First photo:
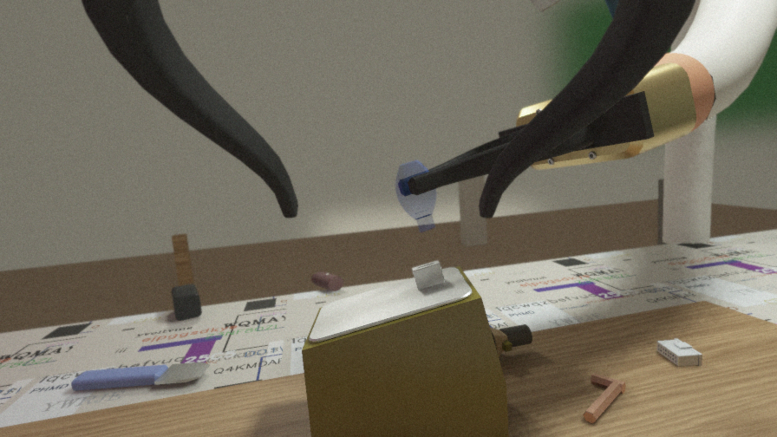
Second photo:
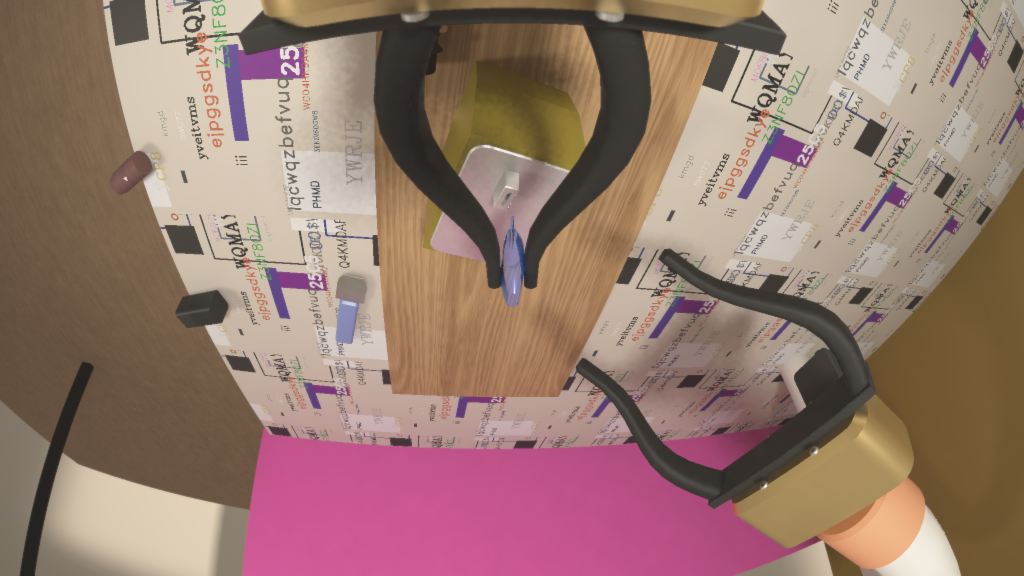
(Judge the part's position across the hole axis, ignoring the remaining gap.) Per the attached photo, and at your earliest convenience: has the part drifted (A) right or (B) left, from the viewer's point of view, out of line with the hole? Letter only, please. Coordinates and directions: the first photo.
A
